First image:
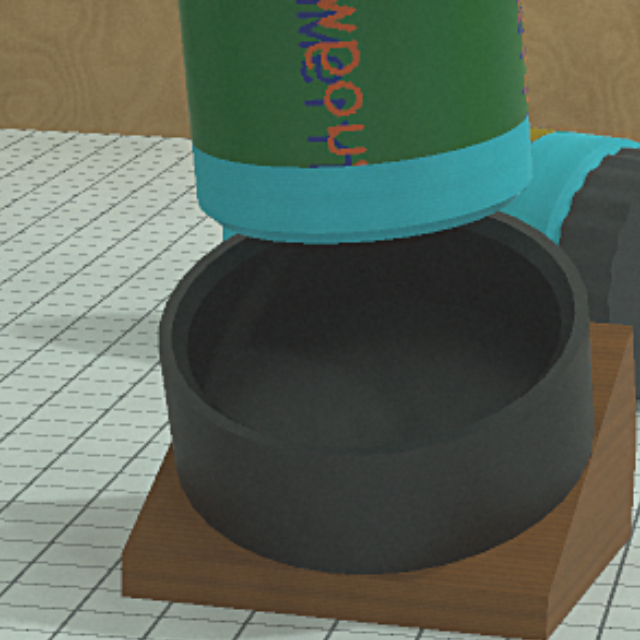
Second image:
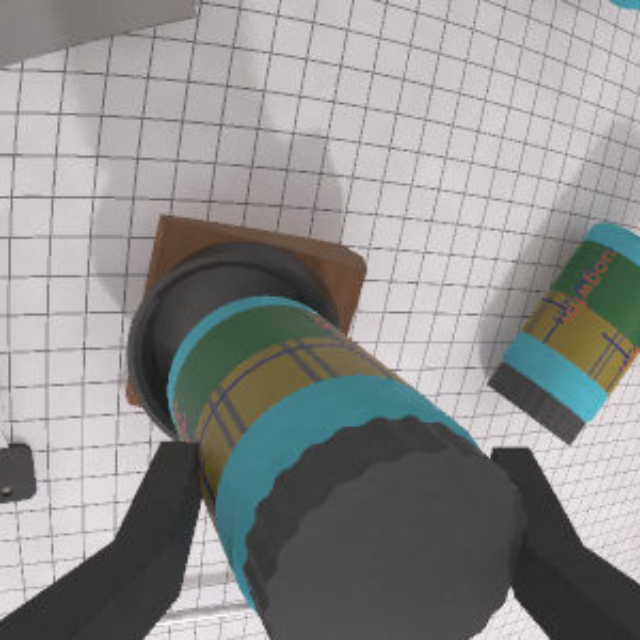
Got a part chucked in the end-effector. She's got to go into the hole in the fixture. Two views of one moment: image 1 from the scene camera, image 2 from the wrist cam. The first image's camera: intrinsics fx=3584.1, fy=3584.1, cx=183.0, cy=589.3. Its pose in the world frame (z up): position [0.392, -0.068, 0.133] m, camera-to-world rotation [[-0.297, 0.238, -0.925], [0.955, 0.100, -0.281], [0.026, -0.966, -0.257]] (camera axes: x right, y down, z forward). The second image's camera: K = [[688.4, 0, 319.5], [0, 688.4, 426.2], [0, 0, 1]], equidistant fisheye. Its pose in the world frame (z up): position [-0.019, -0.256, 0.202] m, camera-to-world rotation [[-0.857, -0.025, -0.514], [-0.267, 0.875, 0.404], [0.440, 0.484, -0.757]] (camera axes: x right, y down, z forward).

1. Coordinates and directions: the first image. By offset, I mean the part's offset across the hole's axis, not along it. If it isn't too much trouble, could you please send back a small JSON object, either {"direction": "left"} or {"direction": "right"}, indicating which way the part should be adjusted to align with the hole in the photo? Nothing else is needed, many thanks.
{"direction": "left"}
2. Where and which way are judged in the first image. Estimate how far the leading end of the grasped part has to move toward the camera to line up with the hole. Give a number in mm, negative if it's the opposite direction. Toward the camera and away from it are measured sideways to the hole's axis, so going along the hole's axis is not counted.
8.1
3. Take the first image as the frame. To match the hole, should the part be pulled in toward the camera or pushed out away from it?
Pulled in
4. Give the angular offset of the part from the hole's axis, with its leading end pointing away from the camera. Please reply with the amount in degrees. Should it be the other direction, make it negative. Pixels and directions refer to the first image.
-20
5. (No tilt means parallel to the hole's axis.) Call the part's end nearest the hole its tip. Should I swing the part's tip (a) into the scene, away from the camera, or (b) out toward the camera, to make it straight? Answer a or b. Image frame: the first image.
a
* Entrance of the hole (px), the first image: [371, 319]
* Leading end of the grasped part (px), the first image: [365, 199]
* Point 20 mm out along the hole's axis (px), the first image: [360, 203]
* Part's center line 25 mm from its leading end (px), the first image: [351, 25]
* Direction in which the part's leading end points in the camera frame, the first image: [0.10, 0.93, 0.36]
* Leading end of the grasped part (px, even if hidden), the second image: [257, 383]
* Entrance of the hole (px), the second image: [233, 362]
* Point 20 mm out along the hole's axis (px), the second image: [223, 389]
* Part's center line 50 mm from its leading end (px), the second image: [324, 473]
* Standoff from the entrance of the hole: 14.9 mm
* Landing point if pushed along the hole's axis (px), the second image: [262, 364]
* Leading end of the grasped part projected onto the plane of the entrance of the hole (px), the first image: [373, 284]
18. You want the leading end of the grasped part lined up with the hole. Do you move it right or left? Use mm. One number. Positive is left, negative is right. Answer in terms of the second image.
7.8
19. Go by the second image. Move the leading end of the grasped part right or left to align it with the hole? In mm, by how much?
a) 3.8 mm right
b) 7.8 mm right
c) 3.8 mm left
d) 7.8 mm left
d
